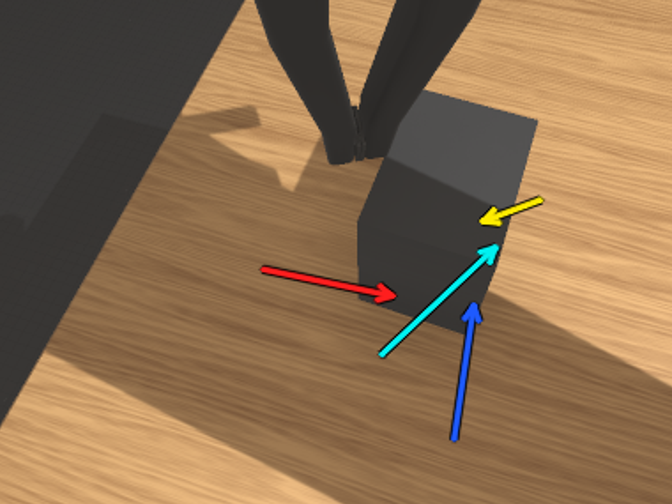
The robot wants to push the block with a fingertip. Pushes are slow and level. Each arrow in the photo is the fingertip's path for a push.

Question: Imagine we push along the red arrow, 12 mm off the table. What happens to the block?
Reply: It slides, and turns counterclockwise by about 35° (seen from above).
